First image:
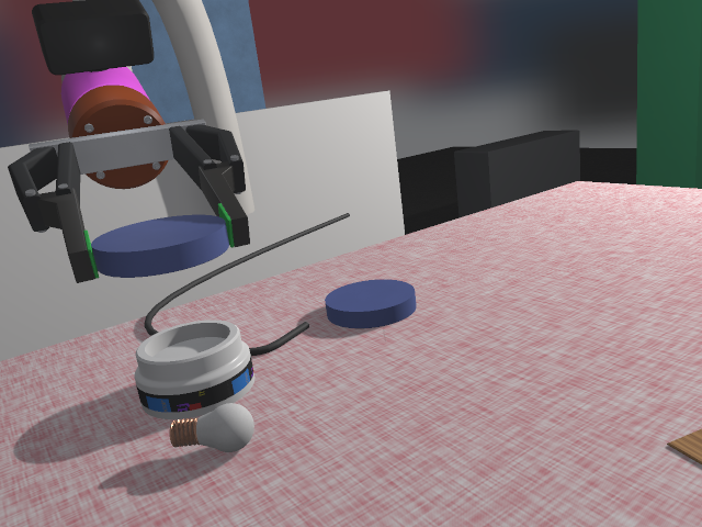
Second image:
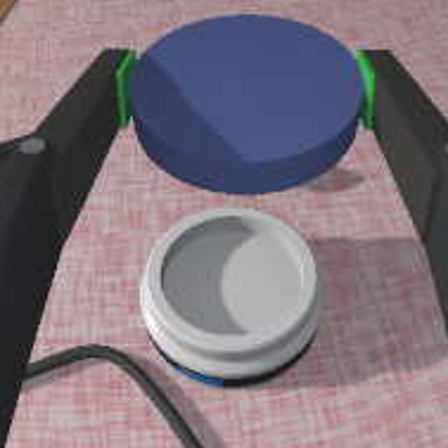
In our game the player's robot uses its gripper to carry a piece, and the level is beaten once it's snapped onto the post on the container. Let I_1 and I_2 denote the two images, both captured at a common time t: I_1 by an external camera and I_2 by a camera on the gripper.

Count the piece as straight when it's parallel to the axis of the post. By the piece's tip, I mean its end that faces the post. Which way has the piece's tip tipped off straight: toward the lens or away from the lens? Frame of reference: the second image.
Toward the lens, by 2.4°.

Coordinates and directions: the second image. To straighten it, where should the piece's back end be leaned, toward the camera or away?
It should be leaned toward the camera.
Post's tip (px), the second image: (231, 272)
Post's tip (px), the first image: (188, 339)

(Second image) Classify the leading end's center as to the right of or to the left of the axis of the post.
Right

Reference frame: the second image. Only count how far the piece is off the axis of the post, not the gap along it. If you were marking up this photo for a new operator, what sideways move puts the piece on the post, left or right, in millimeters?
Left, 4.1 mm
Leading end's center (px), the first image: (165, 255)
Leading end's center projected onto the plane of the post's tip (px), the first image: (187, 354)
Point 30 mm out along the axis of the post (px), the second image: (231, 219)
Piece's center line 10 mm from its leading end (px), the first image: (160, 234)
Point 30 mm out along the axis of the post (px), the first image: (176, 286)
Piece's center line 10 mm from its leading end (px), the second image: (246, 81)
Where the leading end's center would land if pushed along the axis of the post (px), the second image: (244, 219)

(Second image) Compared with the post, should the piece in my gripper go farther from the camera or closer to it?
It should go closer to the camera.
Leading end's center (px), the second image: (246, 109)

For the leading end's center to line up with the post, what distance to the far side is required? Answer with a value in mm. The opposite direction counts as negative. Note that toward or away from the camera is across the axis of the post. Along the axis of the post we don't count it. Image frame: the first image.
20.9

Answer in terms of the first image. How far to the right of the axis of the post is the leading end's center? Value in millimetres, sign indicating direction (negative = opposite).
-1.9

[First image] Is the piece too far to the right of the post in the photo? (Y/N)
N
